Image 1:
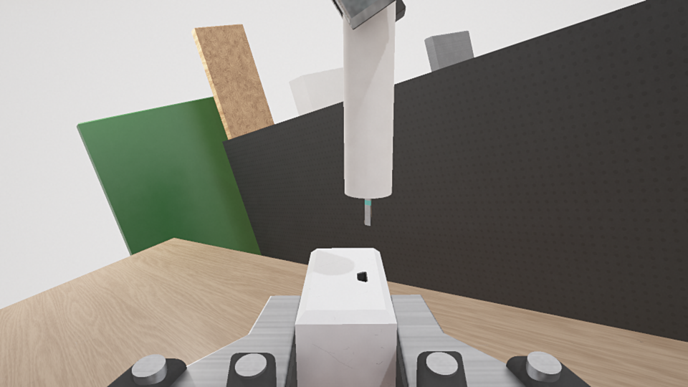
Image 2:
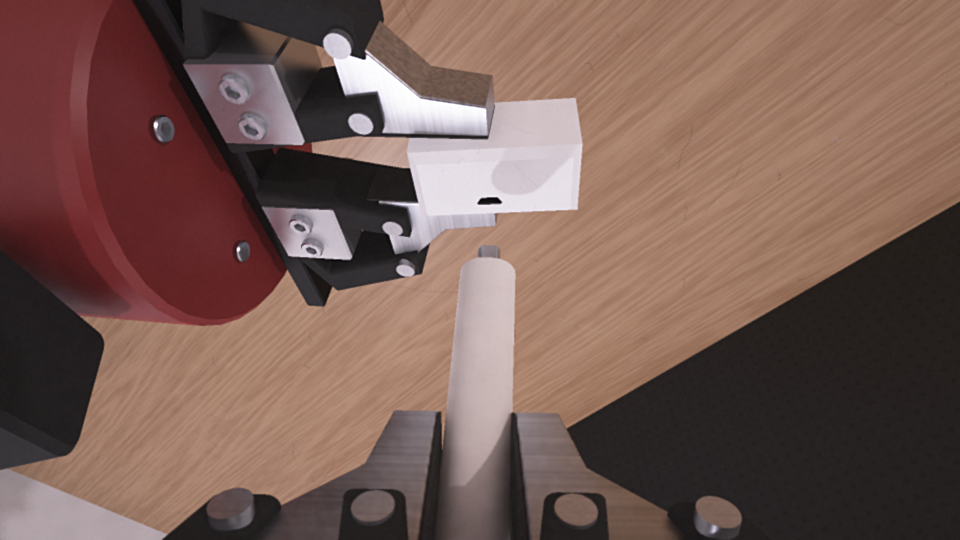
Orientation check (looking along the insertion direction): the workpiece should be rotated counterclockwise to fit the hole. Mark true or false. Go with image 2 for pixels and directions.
True
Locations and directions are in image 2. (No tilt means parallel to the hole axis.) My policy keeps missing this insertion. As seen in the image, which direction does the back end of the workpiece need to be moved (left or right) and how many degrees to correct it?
Right, 2 degrees
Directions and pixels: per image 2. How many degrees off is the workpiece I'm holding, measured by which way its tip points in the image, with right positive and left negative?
2°
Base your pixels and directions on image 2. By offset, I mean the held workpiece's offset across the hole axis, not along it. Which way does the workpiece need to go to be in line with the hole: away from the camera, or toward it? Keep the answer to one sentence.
It needs to go toward the camera.
